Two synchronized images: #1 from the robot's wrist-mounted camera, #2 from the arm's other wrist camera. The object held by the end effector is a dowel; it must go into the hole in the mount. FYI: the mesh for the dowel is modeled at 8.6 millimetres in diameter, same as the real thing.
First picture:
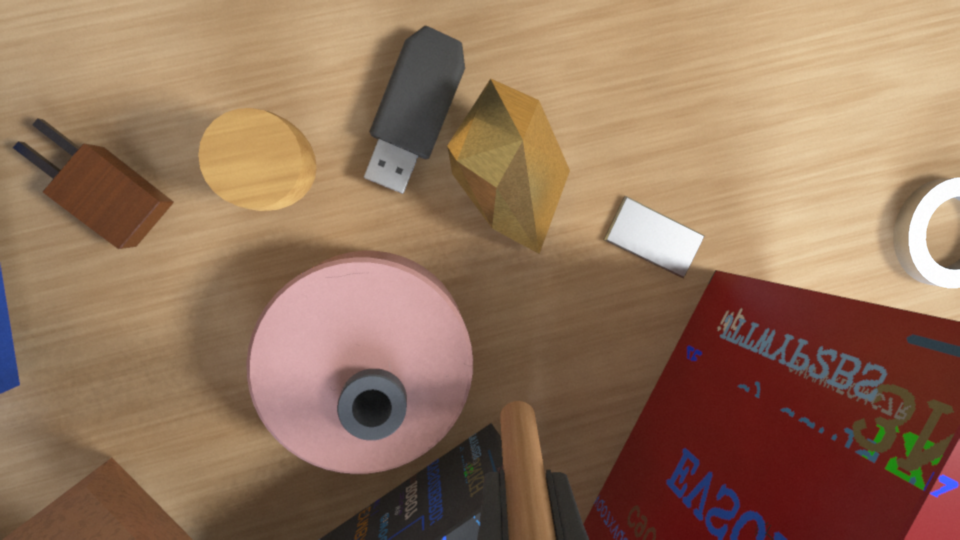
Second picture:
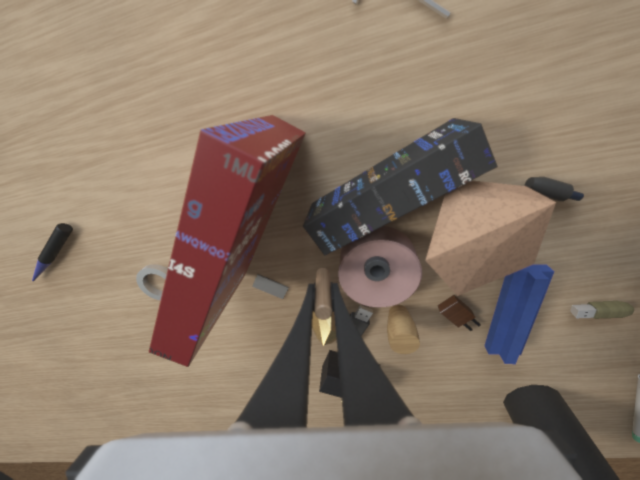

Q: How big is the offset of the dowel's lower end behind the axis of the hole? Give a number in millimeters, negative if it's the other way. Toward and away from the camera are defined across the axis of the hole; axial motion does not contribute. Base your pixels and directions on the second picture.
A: -1.3

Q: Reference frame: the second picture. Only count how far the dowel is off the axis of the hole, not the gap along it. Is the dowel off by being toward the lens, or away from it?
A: Toward the lens, 1.3 mm.

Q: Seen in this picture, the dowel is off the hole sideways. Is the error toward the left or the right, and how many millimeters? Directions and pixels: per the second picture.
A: Toward the left, 36.5 mm

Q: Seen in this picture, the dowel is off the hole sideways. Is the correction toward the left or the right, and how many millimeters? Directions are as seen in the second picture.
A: Toward the right, 36.5 mm

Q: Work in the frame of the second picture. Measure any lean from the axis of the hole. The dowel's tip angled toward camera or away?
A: away

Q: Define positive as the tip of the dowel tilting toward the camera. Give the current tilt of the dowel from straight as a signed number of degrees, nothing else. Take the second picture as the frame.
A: -12

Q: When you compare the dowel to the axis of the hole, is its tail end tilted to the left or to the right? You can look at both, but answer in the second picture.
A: right
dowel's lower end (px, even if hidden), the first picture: (517, 414)
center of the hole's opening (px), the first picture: (371, 408)
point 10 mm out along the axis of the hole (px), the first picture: (368, 424)
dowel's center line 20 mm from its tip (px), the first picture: (523, 467)
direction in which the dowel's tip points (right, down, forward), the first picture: [0.00, -0.31, 0.95]
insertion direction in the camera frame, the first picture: [-0.12, -0.11, 0.99]
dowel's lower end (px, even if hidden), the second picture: (322, 273)
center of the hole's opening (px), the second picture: (377, 271)
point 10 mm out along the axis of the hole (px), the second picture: (378, 280)
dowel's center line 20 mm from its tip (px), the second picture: (323, 287)
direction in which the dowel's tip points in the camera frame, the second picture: [-0.02, -0.27, 0.96]
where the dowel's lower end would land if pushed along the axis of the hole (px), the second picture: (323, 267)
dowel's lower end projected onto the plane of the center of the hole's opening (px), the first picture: (512, 405)

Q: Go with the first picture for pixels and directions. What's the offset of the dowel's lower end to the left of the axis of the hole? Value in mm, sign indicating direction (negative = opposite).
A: -36.2
